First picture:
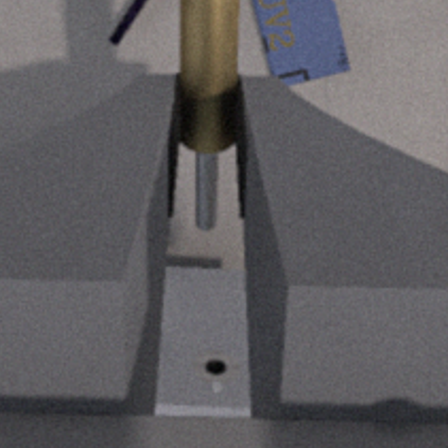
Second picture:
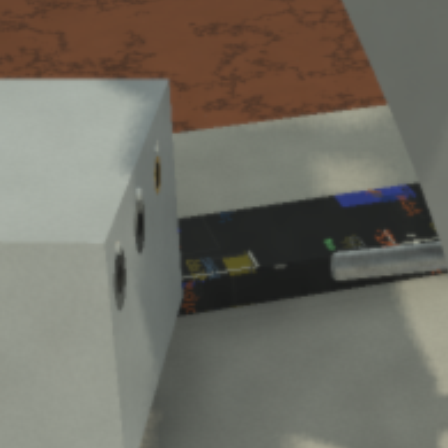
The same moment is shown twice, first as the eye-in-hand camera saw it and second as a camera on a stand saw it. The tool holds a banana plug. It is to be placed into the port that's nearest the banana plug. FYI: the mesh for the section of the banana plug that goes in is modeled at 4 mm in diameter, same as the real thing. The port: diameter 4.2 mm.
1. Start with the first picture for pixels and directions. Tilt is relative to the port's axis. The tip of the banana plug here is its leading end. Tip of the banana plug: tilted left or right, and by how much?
Right by 2°
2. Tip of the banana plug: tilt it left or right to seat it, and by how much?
Left by 2°
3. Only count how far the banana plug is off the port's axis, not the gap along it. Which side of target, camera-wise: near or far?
Near.
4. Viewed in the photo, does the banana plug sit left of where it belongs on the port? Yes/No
Yes
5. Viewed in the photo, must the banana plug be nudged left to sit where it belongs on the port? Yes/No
No
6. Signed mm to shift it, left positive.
-3 mm
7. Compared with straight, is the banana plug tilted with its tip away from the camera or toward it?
It's tilted with its tip away from the camera.
